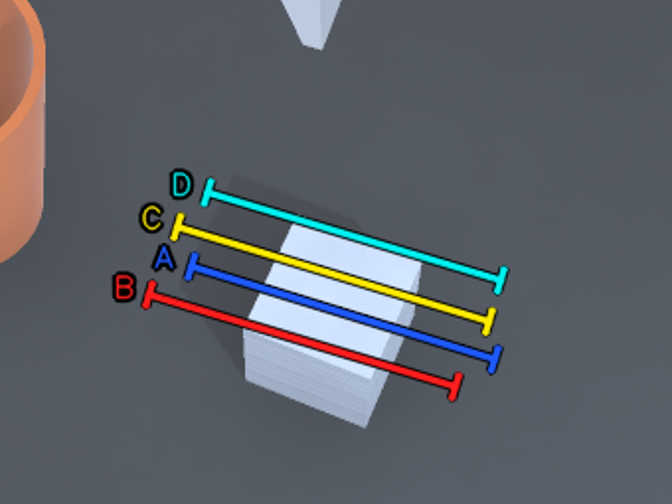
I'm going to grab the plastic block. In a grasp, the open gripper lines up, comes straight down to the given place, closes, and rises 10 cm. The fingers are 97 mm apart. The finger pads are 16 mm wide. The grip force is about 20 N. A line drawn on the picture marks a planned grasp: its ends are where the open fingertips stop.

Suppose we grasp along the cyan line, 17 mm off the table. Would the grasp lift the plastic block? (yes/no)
no
